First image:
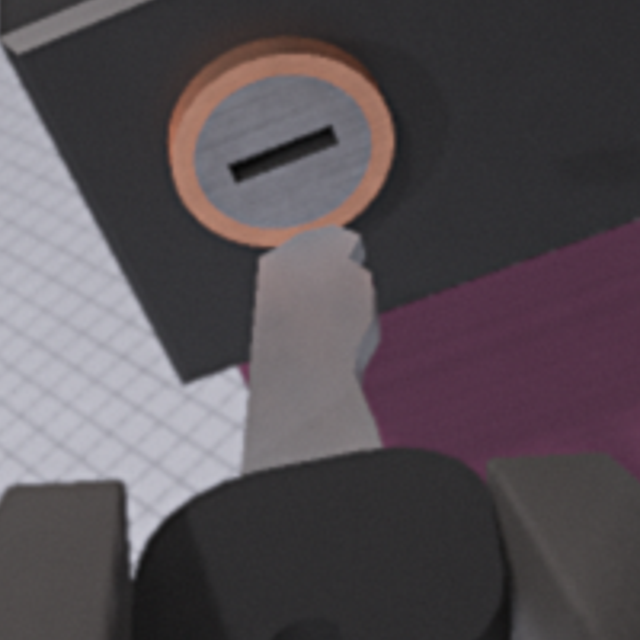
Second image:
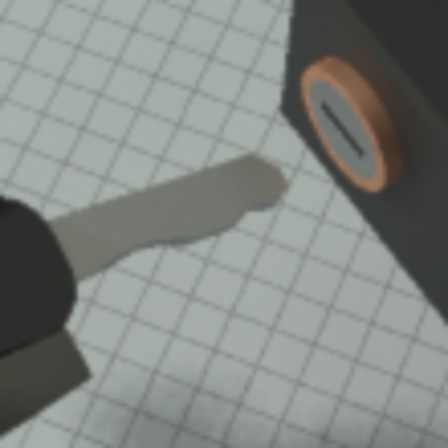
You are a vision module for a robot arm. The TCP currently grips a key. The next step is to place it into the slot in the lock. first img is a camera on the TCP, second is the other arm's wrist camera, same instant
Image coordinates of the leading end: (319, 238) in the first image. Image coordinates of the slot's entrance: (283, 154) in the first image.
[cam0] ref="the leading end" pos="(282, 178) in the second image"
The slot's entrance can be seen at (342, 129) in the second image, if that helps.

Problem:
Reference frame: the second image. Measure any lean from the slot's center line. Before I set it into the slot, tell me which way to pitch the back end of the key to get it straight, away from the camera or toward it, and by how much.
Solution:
Away from the camera by 8°

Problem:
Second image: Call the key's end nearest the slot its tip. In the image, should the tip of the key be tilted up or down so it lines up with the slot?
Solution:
up

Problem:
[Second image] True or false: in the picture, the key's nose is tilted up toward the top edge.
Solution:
False

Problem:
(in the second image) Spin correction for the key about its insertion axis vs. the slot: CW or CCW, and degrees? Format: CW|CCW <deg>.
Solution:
CCW 5

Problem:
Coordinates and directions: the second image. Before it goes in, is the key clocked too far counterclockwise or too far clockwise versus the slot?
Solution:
clockwise

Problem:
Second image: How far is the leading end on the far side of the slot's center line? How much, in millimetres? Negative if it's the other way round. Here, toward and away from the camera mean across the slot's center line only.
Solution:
1.7

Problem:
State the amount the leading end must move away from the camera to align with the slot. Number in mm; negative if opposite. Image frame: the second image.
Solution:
-1.7

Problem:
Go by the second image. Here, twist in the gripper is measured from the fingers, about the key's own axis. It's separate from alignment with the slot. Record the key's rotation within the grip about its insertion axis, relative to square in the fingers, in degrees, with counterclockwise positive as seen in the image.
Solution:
+14°

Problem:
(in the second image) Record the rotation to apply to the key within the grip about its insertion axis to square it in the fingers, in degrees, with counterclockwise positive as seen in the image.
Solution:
-14°
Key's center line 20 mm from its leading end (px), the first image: (317, 370)
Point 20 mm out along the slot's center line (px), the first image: (323, 297)
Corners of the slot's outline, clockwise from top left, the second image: (323, 100), (364, 151), (362, 159), (321, 108)
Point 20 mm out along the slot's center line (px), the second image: (216, 203)
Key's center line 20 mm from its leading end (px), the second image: (147, 224)
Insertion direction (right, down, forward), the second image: [0.82, -0.48, 0.31]
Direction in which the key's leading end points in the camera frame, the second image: [0.85, -0.29, 0.44]
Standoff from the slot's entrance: 10.1 mm
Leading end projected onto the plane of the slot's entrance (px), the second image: (344, 141)
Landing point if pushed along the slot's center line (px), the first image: (299, 170)
